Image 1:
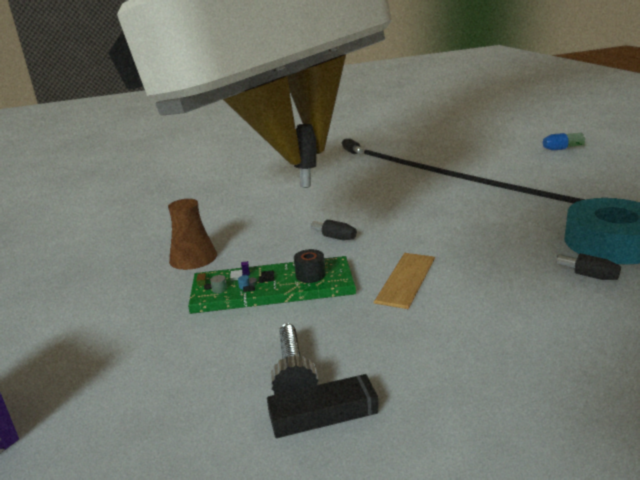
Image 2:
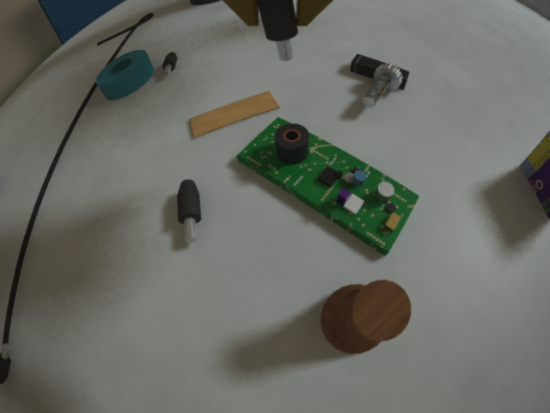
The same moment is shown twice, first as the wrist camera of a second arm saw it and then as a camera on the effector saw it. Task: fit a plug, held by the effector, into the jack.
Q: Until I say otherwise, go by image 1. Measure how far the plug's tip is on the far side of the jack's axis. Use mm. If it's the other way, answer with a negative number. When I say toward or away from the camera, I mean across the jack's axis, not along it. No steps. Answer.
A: -2
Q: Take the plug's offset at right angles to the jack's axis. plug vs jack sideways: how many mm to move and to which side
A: 2 mm, left
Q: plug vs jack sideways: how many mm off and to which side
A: 2 mm, right
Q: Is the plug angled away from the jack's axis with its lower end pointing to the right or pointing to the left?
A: Left
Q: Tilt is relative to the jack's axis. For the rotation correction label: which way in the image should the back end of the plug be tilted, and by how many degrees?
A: Left, 4°
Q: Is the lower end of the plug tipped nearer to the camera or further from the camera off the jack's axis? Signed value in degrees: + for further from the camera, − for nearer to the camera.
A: -5
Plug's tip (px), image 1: (305, 187)
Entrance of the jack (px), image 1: (308, 256)
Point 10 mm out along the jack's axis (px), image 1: (307, 239)
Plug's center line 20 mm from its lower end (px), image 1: (304, 148)
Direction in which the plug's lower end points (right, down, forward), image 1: [0.01, 0.93, 0.36]
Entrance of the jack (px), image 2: (291, 135)
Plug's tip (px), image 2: (287, 58)
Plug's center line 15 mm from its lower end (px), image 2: (279, 24)
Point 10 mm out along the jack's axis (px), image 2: (291, 120)
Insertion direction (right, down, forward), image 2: [0.08, 0.46, 0.88]
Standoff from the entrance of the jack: 41 mm
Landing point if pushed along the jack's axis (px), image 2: (291, 132)
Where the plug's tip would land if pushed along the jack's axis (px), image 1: (311, 257)
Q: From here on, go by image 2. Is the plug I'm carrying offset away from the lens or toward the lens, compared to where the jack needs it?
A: It's offset away from the lens.
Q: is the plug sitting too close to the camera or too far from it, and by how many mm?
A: too far from the camera, 2 mm
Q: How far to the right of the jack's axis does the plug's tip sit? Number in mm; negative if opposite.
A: 0
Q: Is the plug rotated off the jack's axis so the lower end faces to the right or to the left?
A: Right
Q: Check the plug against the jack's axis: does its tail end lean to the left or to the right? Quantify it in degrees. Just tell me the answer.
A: 6° left
